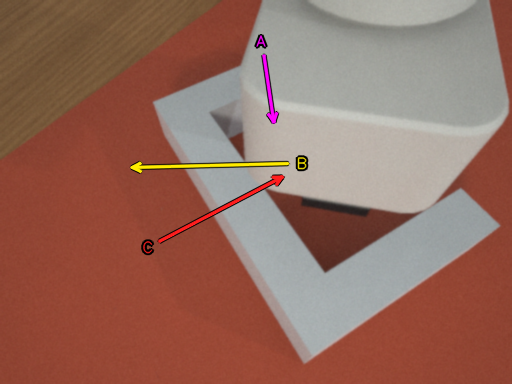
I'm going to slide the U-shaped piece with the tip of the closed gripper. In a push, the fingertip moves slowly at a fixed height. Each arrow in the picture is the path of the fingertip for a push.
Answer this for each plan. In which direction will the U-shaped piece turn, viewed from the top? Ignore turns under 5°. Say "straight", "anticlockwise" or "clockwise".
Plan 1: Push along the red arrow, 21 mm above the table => straight
